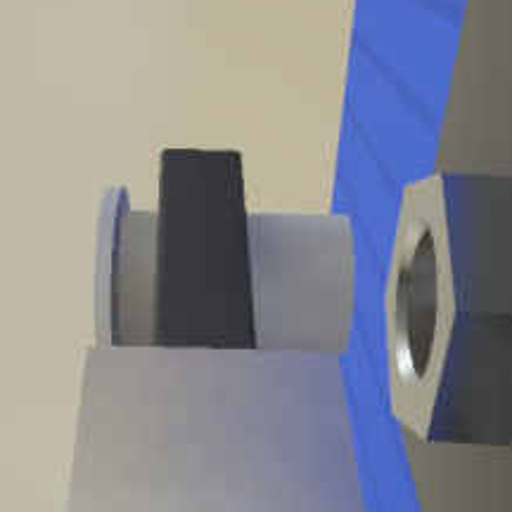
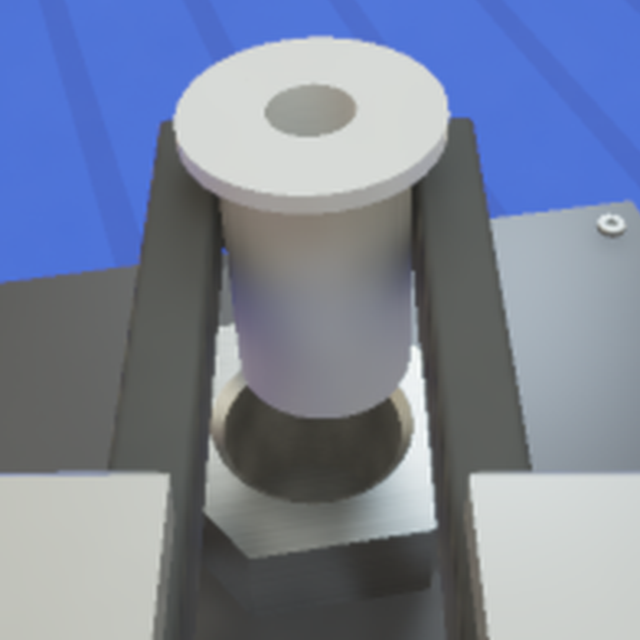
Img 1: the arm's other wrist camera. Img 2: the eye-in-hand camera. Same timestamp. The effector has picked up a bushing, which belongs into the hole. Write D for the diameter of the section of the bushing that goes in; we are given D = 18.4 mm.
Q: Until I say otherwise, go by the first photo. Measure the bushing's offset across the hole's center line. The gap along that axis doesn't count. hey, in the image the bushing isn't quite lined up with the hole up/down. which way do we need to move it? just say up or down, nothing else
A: down
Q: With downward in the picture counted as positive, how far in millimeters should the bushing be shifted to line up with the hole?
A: +1.9 mm
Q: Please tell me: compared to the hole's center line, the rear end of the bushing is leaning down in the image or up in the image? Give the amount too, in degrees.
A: Down, 2°
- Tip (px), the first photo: [343, 284]
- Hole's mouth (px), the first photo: [414, 302]
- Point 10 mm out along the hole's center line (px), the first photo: [338, 298]
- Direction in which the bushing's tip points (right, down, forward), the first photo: [1.00, 0.03, -0.05]
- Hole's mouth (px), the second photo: [312, 420]
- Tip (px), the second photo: [325, 352]
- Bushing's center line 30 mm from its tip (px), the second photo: [311, 122]
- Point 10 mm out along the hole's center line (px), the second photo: [311, 356]
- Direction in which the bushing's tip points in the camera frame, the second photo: [0.06, 0.79, 0.61]
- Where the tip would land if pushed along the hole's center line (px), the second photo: [325, 411]
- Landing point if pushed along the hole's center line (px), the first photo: [415, 288]
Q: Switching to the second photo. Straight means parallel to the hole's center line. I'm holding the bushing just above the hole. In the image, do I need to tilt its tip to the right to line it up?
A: No
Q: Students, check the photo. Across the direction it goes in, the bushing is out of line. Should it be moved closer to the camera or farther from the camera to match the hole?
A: Closer
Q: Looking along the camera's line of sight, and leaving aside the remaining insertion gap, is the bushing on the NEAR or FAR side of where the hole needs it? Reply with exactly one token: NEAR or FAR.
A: FAR
